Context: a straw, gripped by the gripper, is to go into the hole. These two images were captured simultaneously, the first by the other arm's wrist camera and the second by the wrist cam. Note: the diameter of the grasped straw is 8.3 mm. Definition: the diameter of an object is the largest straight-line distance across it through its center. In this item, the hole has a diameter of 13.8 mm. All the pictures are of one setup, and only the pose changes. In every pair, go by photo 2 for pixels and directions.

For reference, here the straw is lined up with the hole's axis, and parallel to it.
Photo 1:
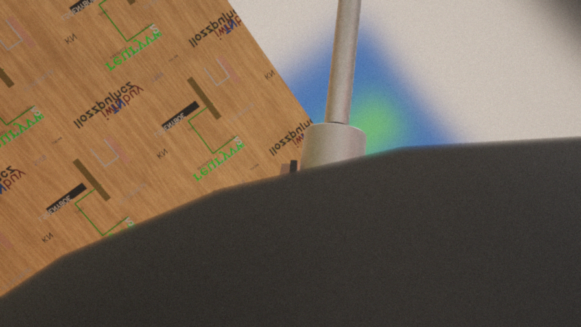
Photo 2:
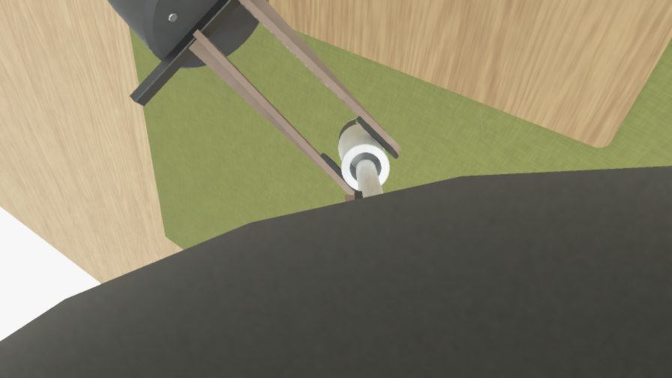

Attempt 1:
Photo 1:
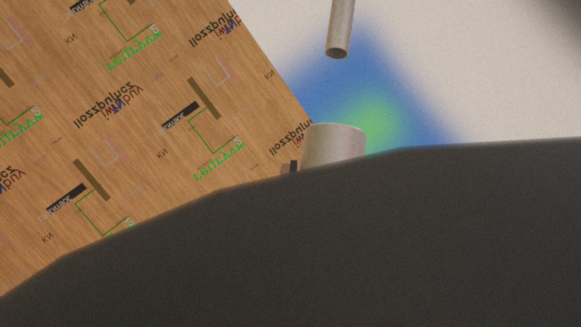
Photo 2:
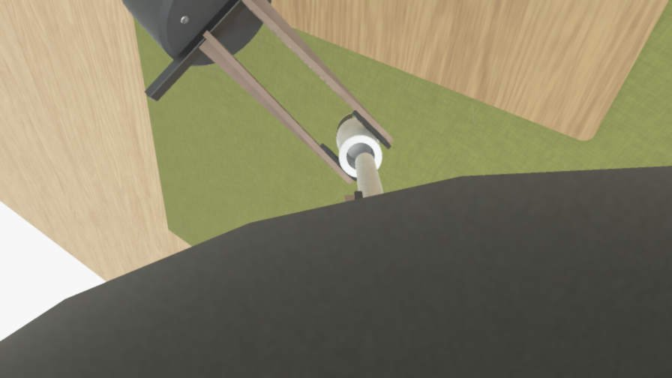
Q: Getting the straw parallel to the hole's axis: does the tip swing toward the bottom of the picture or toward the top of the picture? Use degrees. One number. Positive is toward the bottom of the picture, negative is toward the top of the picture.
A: 2
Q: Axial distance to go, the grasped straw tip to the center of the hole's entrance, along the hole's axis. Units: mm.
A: 28 mm

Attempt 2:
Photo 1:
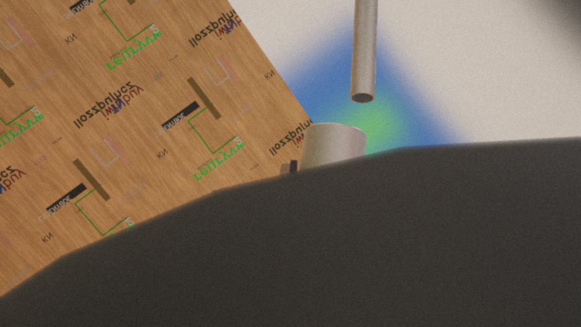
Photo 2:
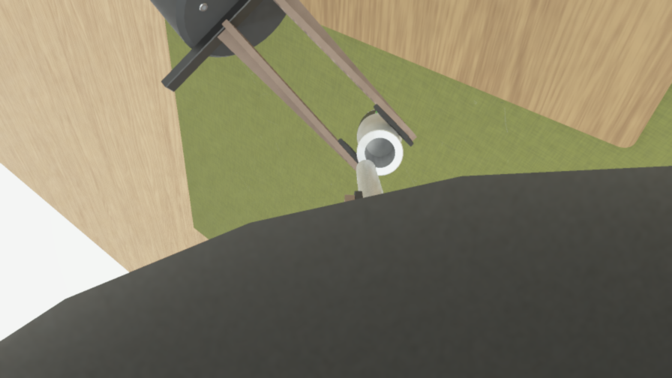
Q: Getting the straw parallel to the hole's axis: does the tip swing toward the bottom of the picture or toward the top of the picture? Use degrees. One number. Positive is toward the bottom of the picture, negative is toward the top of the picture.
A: 0
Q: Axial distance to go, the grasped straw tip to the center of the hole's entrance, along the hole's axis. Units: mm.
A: 13 mm

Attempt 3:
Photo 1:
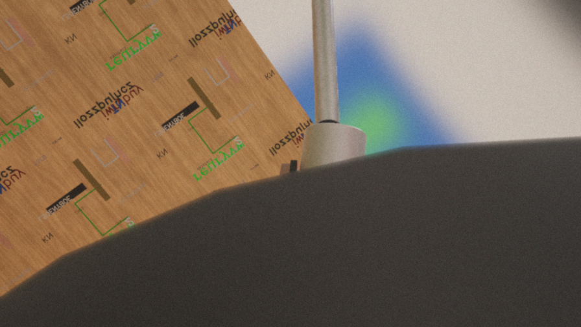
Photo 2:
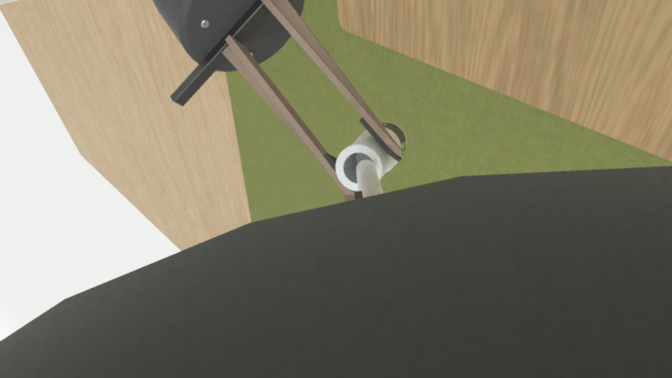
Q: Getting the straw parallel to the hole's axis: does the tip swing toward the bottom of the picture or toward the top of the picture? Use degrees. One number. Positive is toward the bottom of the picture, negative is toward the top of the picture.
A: 1
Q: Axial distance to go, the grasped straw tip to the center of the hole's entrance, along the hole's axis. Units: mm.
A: 3 mm
